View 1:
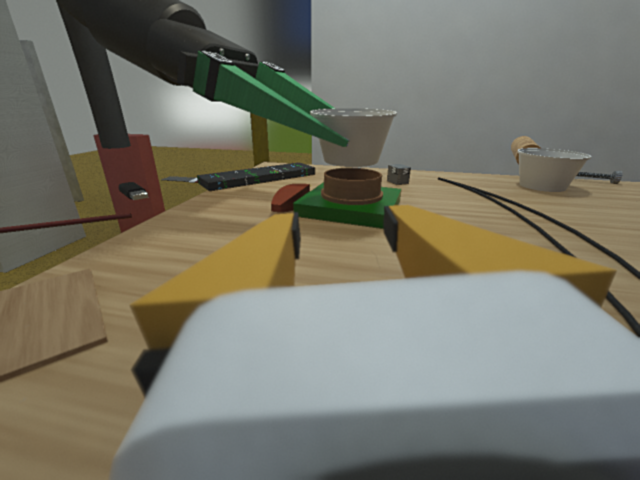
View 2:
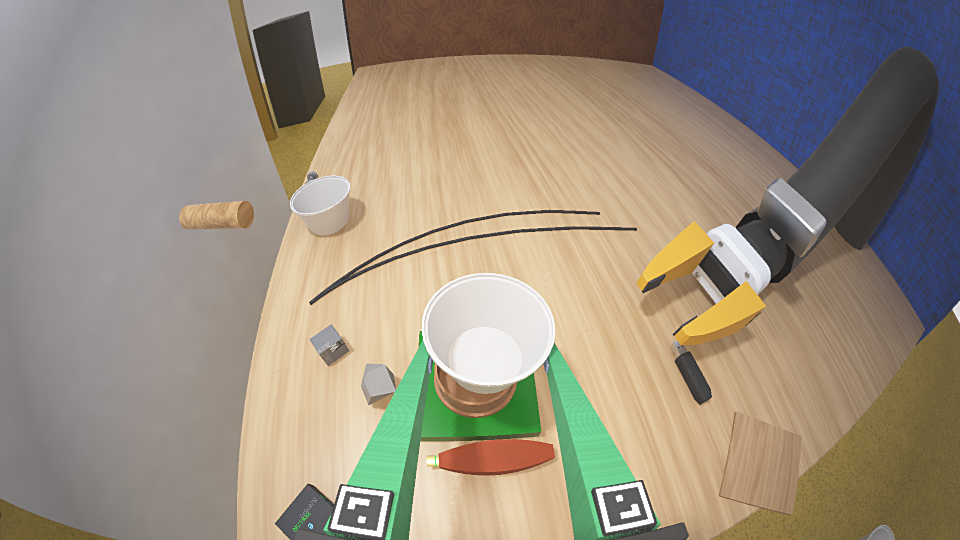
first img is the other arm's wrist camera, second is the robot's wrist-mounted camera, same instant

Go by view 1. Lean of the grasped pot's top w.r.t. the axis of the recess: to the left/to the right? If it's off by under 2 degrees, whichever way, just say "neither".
neither
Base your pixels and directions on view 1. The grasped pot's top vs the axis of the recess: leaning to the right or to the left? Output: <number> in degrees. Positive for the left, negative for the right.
0
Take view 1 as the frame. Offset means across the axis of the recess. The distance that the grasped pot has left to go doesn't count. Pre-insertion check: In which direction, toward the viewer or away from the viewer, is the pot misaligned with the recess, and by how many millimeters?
Toward the viewer, 5.3 mm
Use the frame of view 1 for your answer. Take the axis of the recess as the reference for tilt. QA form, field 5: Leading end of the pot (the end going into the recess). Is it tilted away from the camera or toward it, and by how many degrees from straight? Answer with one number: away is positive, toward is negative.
2°
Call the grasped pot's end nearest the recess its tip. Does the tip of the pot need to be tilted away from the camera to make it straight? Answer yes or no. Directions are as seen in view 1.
no
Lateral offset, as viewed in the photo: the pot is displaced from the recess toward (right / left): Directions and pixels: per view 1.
Left
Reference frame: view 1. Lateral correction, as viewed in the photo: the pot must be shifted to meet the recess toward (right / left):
Right
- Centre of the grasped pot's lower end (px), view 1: (351, 160)
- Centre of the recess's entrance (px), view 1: (352, 173)
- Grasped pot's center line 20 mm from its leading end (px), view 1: (352, 134)
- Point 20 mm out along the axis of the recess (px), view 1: (354, 148)
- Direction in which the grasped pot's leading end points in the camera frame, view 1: [0.00, 0.89, 0.46]
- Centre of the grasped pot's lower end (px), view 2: (485, 358)
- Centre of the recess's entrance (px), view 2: (475, 366)
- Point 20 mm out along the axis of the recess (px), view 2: (474, 350)
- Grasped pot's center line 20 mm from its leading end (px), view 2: (487, 340)
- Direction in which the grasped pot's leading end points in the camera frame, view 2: [-0.04, 0.67, 0.74]
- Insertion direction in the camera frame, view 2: [0.00, 0.67, 0.75]
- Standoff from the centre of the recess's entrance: 11.5 mm
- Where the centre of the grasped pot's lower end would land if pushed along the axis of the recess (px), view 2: (484, 367)
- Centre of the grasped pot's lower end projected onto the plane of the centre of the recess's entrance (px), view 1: (350, 174)
